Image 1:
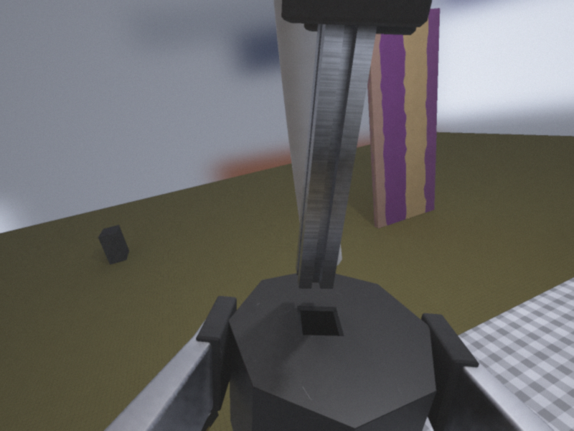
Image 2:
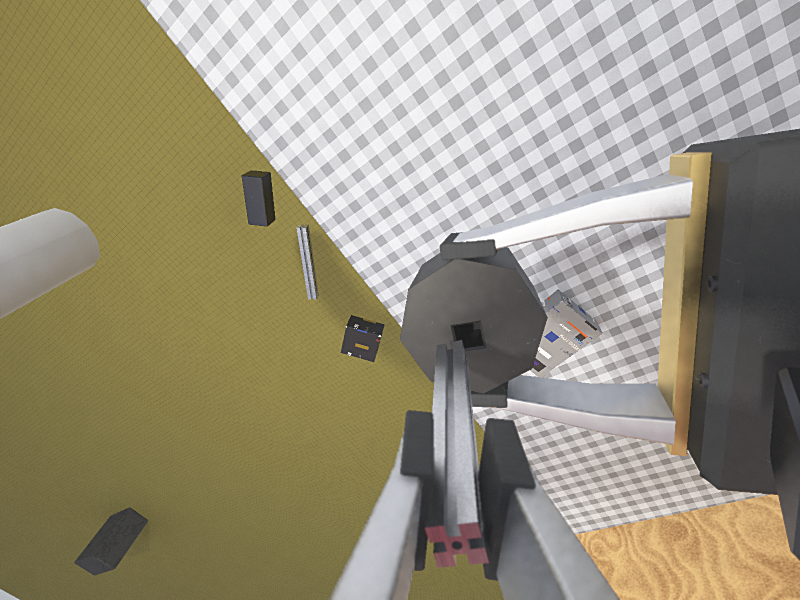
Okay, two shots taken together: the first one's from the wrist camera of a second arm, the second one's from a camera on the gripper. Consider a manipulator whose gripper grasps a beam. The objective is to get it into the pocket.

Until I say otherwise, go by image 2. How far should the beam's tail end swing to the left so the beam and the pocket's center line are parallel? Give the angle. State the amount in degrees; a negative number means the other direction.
+4.0
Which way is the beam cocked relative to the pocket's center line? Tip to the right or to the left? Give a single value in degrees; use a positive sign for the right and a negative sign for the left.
-4.0
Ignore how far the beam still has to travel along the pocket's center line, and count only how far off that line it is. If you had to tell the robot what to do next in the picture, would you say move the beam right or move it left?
I'd say move it right.
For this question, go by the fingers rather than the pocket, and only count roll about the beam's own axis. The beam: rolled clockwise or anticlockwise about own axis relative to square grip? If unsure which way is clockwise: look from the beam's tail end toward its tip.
anticlockwise
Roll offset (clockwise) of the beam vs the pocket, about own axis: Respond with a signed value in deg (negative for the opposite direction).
-2.2
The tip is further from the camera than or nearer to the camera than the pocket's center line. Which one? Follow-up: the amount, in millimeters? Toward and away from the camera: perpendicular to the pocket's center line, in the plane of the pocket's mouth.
3.7 mm further
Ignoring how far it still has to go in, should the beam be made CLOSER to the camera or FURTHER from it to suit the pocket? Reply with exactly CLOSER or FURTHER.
CLOSER
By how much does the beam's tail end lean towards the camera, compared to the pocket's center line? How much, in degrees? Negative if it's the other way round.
+1.2
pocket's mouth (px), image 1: (319, 319)
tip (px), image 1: (313, 277)
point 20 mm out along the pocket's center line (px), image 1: (326, 261)
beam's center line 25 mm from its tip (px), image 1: (323, 202)
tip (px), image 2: (452, 354)
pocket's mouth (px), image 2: (468, 336)
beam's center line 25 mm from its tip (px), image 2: (453, 385)
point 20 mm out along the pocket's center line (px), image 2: (467, 358)
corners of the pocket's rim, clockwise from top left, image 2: (453, 326), (479, 322), (483, 346), (458, 350)
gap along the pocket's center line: 10.4 mm
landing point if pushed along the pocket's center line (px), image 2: (453, 343)
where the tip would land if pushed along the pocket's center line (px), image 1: (310, 305)
